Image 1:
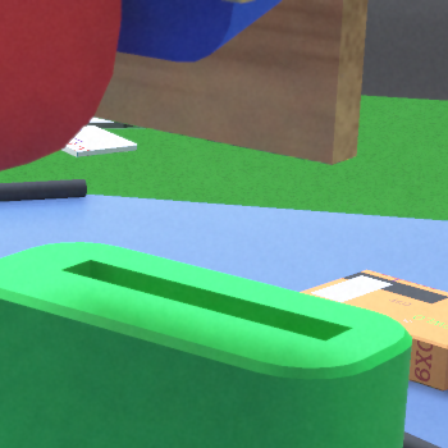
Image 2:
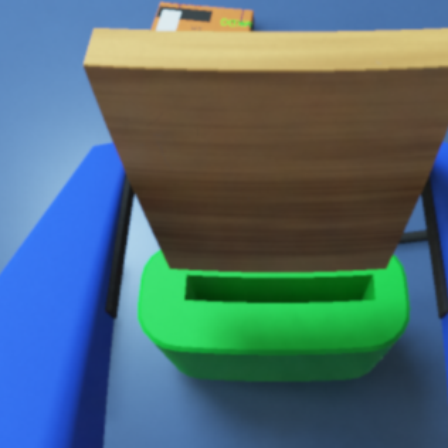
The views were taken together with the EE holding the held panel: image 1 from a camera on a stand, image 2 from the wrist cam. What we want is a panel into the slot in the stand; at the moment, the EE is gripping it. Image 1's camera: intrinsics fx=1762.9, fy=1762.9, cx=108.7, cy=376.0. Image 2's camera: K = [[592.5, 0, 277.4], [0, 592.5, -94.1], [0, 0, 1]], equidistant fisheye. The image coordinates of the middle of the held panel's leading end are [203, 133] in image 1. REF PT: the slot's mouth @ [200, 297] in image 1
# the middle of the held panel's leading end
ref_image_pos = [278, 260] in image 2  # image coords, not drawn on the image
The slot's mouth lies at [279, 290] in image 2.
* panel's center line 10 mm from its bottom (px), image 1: [206, 70]
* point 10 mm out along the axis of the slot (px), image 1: [202, 238]
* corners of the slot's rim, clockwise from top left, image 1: [60, 270], [90, 259], [353, 327], [325, 341]
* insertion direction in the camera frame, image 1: [-0.02, 0.93, 0.36]
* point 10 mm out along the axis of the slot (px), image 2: [280, 279]
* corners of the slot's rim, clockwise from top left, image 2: [186, 274], [373, 274], [375, 300], [184, 300]
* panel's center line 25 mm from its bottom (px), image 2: [277, 221]
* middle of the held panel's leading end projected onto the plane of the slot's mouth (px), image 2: [278, 291]
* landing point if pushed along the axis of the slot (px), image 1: [196, 297]
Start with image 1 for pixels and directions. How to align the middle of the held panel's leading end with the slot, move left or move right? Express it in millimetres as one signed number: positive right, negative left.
+0.6
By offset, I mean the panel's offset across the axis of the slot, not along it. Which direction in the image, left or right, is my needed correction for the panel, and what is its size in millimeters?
Right, 0.6 mm
